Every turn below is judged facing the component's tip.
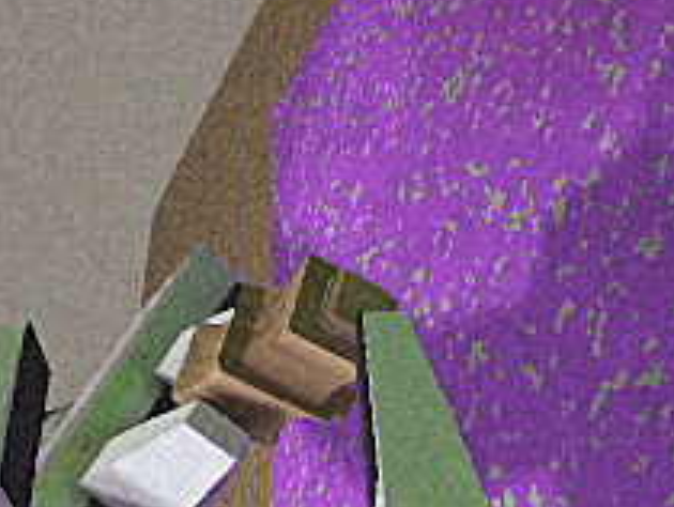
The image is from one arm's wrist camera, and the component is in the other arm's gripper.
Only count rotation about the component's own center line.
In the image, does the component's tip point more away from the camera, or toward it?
Toward
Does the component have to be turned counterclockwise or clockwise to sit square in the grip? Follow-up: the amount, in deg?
Clockwise, 12.2°
